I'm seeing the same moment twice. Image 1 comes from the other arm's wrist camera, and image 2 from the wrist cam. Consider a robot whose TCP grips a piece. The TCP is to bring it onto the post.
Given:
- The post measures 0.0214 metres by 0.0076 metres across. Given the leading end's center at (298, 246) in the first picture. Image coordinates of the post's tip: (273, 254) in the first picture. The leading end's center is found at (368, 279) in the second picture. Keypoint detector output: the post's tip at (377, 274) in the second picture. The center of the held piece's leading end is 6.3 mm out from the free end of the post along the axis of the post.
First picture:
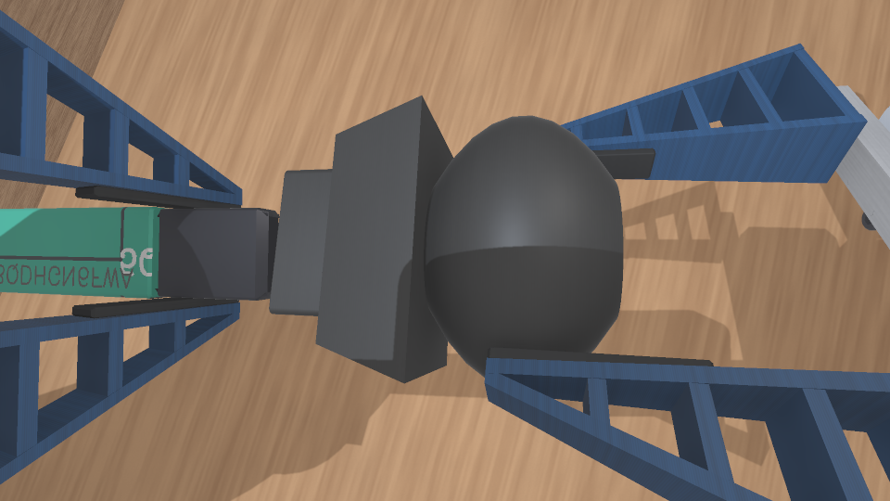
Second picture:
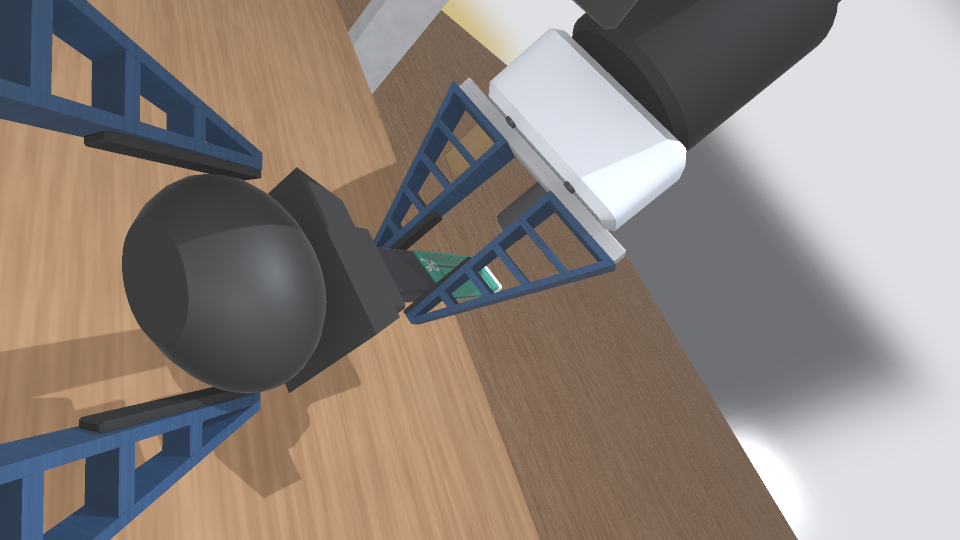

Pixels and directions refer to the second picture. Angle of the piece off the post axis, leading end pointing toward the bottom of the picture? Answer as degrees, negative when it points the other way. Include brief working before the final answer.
Leading end at (368, 279)
50 mm back along its center line: (238, 280)
If it were straight, that would be at (238, 280)
The difference has a component of 0.0 px toward the bottom of the picture
At about 4.14 px/mm, that's 0.0 / 4.14 = 0.0 mm
Its tail end leans asin(0.0 / 50) = 0° that way
Answer: 0
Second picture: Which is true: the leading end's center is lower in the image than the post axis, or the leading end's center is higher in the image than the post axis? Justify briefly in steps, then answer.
Leading end at (368, 279), post at (377, 274)
Gap along the axis ≈ 6.3 mm
Pushed straight on, it lands at (379, 279)
Its miss has a component of 4.9 px toward the bottom of the picture
Scale that way ≈ 2.82 px/mm
Offset = 4.9 / 2.82 = 1.7 mm
Answer: Lower
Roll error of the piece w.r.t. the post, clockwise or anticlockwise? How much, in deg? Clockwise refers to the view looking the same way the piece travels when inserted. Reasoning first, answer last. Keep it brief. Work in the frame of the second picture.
Across its leading end, its midline runs from (349, 241) to (387, 320)
Matched to the post, that would run from (344, 245) to (392, 316)
So it's rolled about 9° clockwise
Answer: Clockwise, 9°
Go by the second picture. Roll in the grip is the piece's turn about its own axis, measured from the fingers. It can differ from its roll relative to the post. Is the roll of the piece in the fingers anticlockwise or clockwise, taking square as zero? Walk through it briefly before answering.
Across its leading end, its midline runs from (349, 241) to (387, 320)
Square in the fingers, that would run from (368, 233) to (368, 326)
So it's rolled about 31° anticlockwise
Answer: Anticlockwise
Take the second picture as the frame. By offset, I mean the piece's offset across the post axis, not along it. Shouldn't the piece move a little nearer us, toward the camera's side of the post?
No
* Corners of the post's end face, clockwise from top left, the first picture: (266, 211), (281, 214), (279, 294), (264, 296)
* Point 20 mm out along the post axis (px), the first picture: (351, 255)
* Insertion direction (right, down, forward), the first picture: [-0.98, -0.01, 0.22]
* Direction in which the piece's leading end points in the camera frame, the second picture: [0.40, 0.02, 0.91]
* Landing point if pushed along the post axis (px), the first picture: (274, 246)
